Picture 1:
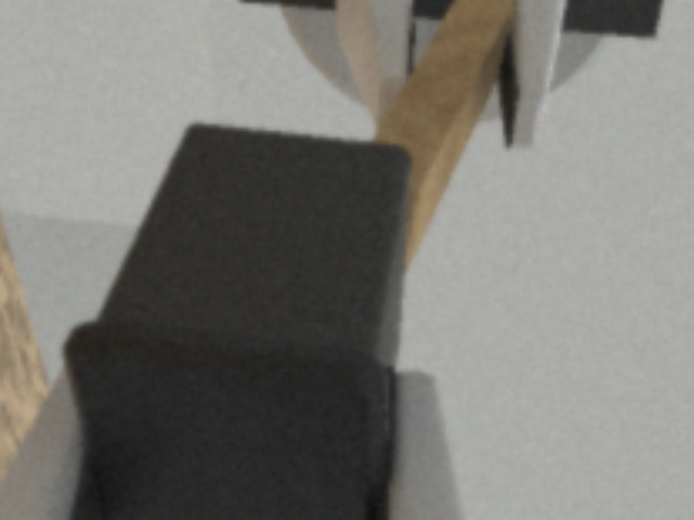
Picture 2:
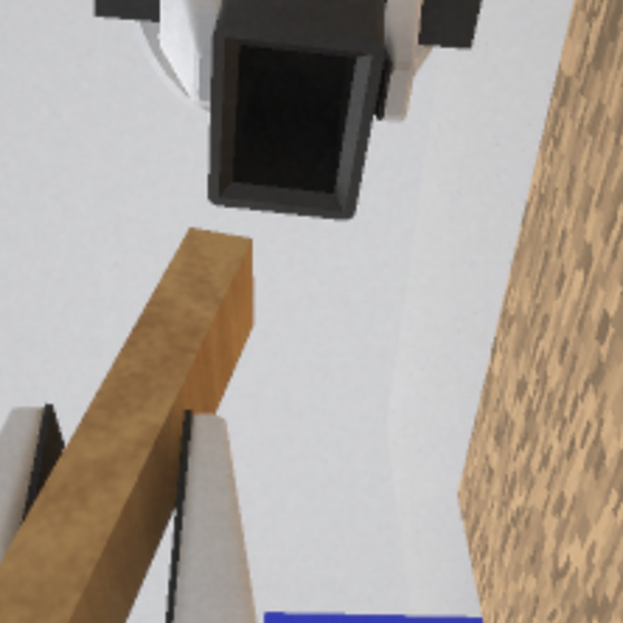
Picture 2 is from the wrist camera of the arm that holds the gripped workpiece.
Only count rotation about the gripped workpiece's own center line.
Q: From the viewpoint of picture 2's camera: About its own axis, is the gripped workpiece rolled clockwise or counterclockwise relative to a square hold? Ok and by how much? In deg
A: counterclockwise, 3°
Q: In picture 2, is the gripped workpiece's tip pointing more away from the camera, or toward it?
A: away
